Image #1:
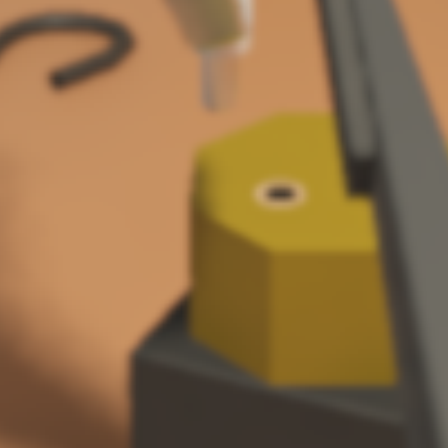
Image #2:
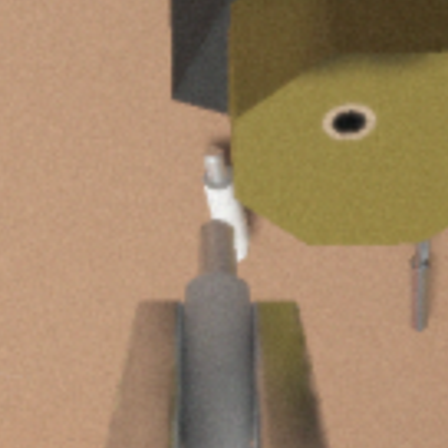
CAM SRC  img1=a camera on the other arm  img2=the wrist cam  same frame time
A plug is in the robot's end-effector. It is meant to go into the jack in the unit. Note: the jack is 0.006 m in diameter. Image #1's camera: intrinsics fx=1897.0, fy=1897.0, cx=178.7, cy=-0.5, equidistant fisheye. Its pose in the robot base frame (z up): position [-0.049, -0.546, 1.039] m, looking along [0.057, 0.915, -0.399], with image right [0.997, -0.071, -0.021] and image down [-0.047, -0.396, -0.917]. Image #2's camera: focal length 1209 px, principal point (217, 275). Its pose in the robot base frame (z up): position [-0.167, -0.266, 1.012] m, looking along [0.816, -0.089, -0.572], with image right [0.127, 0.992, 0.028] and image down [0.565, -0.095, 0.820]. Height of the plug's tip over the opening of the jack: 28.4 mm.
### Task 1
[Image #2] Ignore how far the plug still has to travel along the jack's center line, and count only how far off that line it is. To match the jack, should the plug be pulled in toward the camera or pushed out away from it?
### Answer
Pushed out
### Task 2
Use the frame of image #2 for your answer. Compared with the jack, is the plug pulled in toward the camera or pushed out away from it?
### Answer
Pulled in
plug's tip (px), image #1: (218, 107)
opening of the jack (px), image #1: (280, 194)
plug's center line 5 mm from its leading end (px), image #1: (219, 79)
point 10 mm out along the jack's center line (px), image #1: (280, 143)
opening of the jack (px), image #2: (349, 122)
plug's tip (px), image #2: (217, 227)
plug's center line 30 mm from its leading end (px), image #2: (217, 412)
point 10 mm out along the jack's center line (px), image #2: (354, 168)
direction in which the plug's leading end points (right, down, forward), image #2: [0.00, -0.84, 0.55]
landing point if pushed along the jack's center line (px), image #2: (212, 84)
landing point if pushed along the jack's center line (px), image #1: (220, 261)
